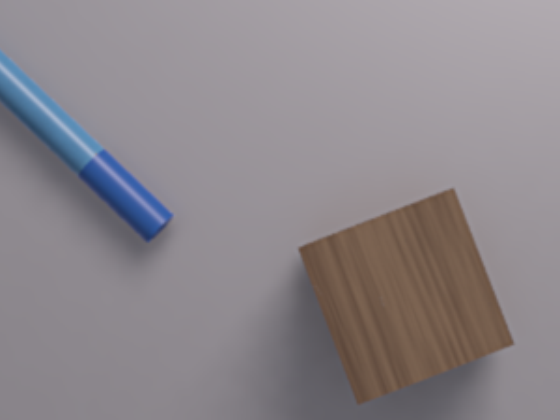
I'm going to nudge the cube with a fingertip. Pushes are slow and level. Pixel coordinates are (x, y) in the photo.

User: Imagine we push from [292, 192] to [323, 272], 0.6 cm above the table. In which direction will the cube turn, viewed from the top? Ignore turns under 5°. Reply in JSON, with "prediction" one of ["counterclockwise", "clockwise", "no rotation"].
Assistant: {"prediction": "counterclockwise"}
